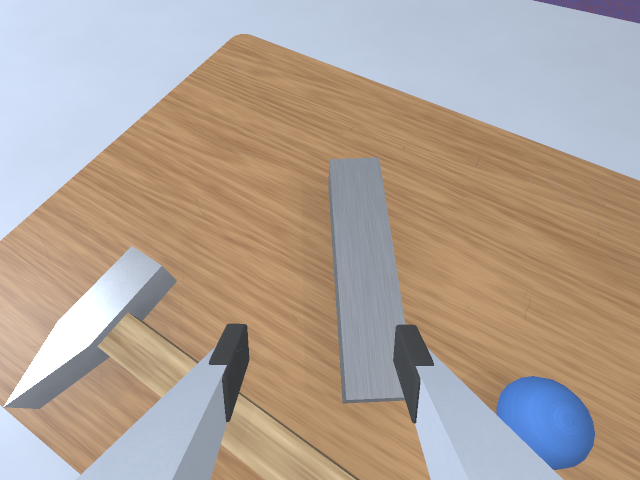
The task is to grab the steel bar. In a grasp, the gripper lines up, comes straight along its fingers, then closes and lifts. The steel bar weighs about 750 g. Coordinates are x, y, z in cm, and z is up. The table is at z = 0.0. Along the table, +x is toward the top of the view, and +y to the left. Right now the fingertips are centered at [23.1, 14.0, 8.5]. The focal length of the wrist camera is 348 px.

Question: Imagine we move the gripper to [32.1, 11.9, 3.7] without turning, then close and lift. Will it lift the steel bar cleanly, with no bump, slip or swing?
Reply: No

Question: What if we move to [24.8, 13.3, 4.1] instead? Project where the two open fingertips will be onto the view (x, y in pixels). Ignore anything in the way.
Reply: [290, 322] and [387, 323]

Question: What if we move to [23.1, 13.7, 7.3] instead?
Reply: [266, 350] and [397, 351]

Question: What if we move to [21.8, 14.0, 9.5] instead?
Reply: [234, 394] and [408, 396]

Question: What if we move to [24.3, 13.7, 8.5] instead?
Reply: [263, 302] and [400, 302]

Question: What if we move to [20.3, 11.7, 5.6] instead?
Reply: [332, 457] and [461, 458]

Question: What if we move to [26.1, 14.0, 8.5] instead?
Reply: [257, 244] and [384, 245]

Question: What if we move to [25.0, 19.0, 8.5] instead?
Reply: [85, 276] and [217, 277]
